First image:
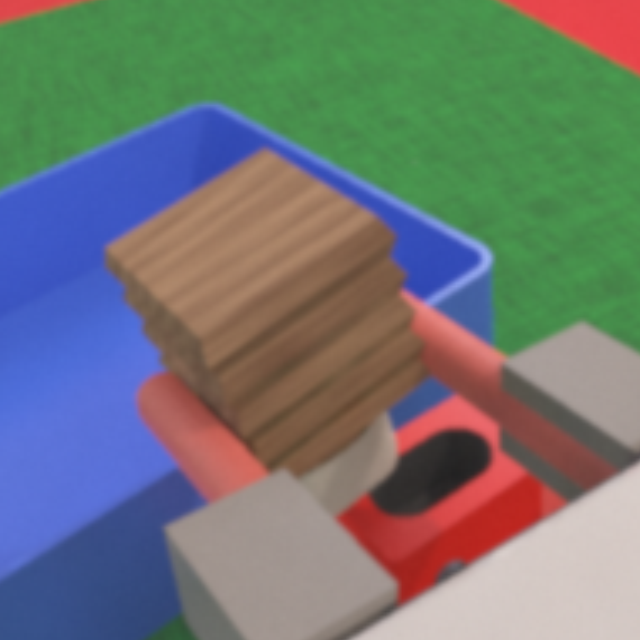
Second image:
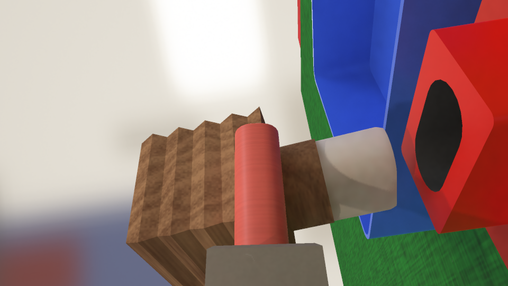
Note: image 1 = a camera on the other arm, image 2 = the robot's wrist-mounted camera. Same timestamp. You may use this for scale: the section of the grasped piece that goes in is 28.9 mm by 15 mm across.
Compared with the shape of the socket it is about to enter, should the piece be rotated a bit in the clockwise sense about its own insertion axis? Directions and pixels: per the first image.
Yes
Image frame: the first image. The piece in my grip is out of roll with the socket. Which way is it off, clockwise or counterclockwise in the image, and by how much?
Counterclockwise, by 1.7°.
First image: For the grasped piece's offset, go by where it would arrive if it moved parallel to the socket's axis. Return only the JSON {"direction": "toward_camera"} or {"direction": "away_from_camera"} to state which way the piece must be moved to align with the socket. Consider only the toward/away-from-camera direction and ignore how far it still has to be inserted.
{"direction": "away_from_camera"}
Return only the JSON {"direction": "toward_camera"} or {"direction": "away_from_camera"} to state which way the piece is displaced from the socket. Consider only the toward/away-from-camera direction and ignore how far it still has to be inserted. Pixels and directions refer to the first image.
{"direction": "toward_camera"}
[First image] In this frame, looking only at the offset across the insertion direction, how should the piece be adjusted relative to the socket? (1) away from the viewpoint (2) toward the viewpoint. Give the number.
1
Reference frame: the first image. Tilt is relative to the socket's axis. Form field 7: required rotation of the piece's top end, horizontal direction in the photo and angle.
Right, 6.9°
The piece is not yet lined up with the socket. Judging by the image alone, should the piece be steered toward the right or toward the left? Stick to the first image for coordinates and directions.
Toward the right
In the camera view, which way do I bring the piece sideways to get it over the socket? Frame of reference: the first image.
To the right
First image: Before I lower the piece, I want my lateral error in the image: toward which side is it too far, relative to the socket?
The left.
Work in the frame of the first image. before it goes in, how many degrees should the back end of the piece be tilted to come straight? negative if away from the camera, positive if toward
-3.8°
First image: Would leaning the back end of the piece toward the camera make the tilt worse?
Yes
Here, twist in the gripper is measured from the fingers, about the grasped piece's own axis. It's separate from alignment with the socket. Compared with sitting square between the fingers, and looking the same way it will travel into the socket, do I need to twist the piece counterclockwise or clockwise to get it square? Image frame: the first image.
clockwise
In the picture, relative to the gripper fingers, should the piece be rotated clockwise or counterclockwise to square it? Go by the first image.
It should be rotated clockwise.
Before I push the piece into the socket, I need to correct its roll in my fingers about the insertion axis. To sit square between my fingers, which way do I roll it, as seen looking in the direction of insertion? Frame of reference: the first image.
Clockwise
